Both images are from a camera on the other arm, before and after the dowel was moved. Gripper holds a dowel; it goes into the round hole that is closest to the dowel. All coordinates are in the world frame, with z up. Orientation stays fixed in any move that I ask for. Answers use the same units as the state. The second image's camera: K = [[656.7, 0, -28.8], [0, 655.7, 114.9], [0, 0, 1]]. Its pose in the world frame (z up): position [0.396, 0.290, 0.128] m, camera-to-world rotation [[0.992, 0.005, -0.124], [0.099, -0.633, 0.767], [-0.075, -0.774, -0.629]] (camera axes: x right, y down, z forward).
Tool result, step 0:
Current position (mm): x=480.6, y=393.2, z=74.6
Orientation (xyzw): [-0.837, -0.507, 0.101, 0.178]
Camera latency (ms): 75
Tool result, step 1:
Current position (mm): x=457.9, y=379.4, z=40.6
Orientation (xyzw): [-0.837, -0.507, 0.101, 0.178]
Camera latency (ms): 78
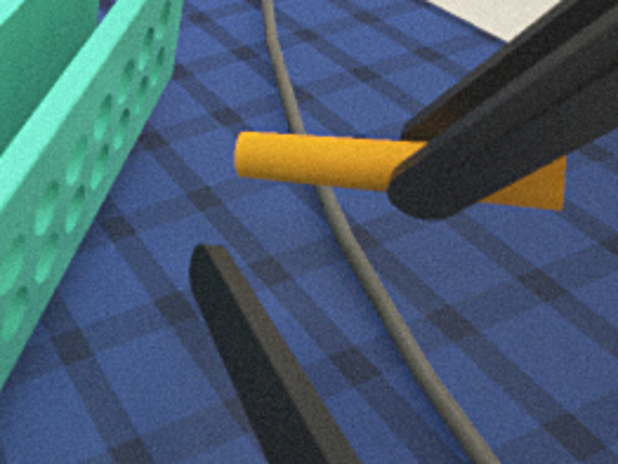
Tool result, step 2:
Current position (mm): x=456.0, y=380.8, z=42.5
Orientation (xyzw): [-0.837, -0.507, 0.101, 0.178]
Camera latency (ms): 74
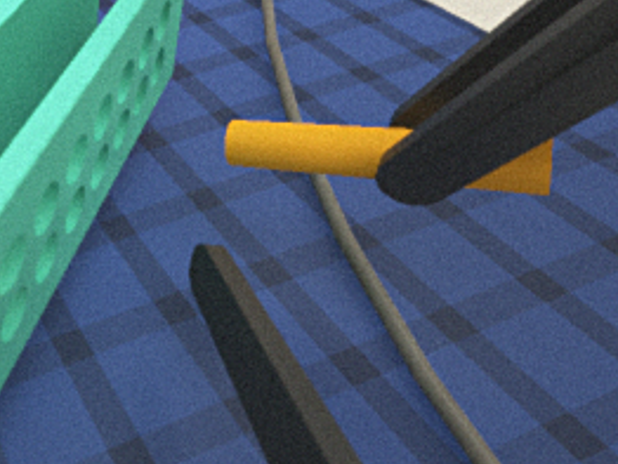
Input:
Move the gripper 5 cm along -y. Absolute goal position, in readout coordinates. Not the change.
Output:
x=456.0, y=330.8, z=42.5
